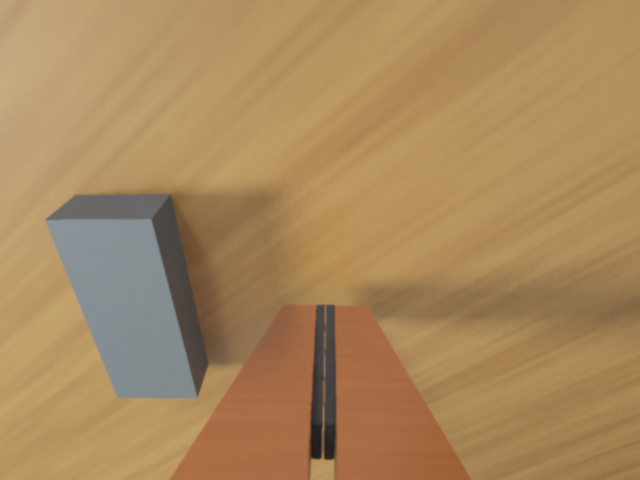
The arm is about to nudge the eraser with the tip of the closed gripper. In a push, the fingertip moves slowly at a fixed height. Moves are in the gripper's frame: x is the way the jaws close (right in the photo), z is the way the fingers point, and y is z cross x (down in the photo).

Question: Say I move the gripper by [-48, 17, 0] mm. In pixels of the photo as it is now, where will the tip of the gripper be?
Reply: [138, 367]

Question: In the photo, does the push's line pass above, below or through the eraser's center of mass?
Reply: Below it

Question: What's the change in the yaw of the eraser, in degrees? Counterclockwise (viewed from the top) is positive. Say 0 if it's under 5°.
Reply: -44
